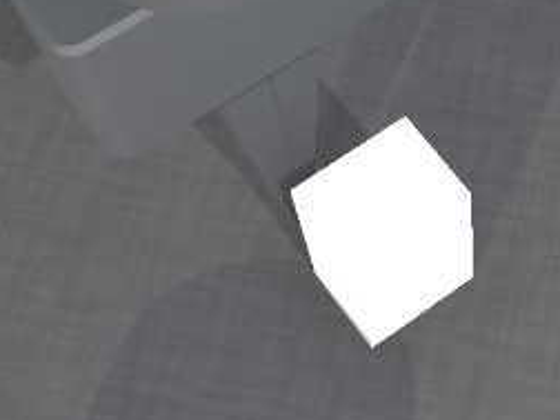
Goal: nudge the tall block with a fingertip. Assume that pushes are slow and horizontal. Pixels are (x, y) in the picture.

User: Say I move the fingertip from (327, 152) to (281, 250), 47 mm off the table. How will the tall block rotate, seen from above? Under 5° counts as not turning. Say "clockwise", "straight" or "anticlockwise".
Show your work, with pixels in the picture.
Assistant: In the picture, it goes mostly down.
The center of mass is at (387, 236). Projected to the push's height, it's at (384, 214).
The push's line passes left of the center of mass.
Pushing down, left of the center of mass, turns it counterclockwise.
Answer: anticlockwise
